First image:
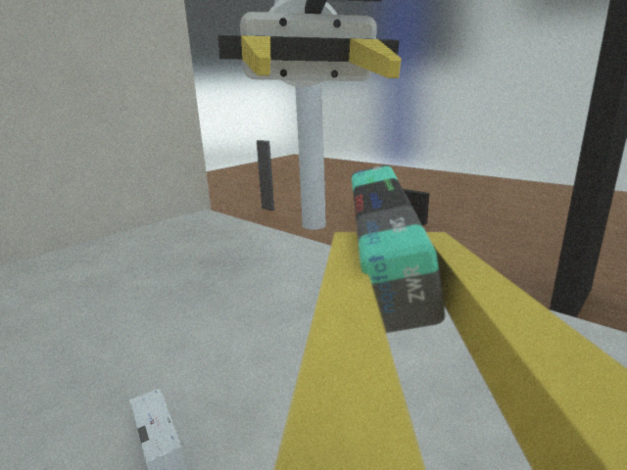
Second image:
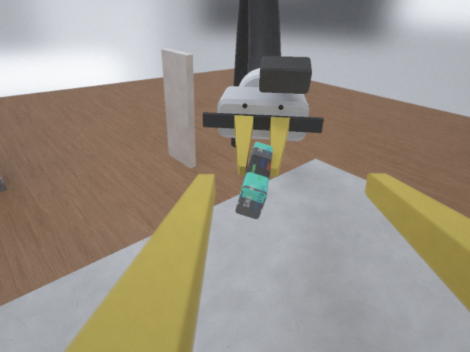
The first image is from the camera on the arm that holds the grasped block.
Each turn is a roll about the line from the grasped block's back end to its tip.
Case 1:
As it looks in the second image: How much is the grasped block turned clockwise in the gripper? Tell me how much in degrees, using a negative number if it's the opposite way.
13.7
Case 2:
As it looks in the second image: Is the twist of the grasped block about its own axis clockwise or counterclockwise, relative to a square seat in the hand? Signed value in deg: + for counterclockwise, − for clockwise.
-13.7
